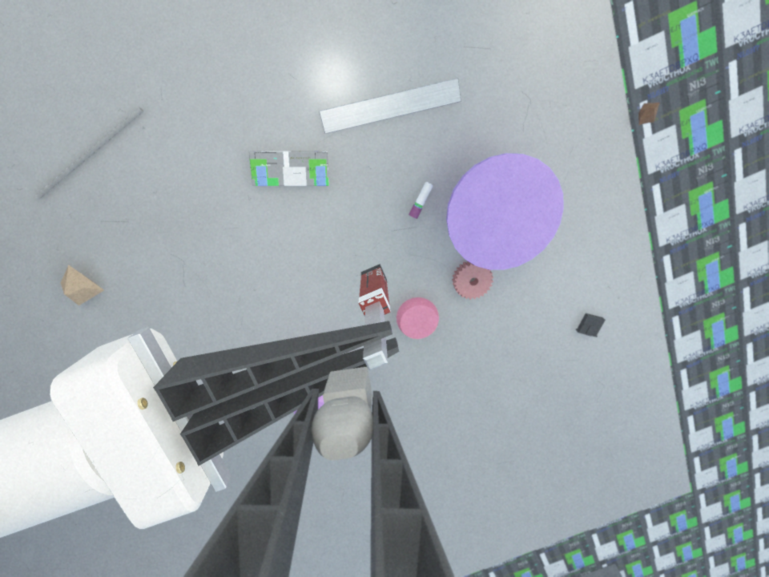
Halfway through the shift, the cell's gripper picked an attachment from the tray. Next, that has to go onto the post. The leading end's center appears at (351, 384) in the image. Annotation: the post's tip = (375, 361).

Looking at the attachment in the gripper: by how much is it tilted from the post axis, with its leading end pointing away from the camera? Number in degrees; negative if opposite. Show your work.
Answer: If it were straight, the attachment would be seen about 28° from end-on
It's seen about 26° from end-on
Its back end leans 28 - 26 = 2° toward the camera, so its leading end points away from the camera
Final answer: +2

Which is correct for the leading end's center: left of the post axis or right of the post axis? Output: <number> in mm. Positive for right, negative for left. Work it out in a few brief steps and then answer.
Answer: Leading end at (351, 384), post at (375, 361)
Gap along the axis ≈ 10.2 mm
Pushed straight on, it lands at (352, 372)
Its miss has a component of 22.8 px left
Scale that way ≈ 2.39 px/mm
Offset = 22.8 / 2.39 = 9.5 mm
Final answer: -9.5

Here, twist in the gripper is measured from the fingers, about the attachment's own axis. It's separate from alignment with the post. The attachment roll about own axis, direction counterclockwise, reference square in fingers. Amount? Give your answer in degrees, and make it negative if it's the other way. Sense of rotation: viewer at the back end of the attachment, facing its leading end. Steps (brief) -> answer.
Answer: Across its leading end, its midline runs from (332, 386) to (370, 381)
Square in the fingers, that would run from (331, 382) to (370, 385)
So it's rolled about 12° counterclockwise
Final answer: +12

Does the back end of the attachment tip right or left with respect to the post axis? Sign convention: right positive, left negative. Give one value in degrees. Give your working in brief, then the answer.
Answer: Leading end at (351, 384)
30 mm back along its center line: (343, 423)
If it were straight, that would be at (347, 427)
The difference has a component of 3.7 px left
At about 3.02 px/mm, that's 3.7 / 3.02 = 1.2 mm
Its back end leans asin(1.2 / 30) = 2° that way, so its leading end points right
Final answer: -2

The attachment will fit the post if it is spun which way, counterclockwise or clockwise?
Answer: counterclockwise

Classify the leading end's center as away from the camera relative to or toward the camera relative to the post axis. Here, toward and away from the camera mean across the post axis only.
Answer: Away

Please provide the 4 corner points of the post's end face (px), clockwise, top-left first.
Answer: (365, 360), (380, 354), (385, 363), (370, 369)

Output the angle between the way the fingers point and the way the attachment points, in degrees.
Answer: 4

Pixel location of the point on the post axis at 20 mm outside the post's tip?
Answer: (375, 384)

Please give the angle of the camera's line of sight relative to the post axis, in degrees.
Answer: 25

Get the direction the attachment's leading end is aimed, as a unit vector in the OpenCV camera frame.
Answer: [0.01, -0.23, 0.97]

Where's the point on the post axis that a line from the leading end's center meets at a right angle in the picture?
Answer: (375, 372)
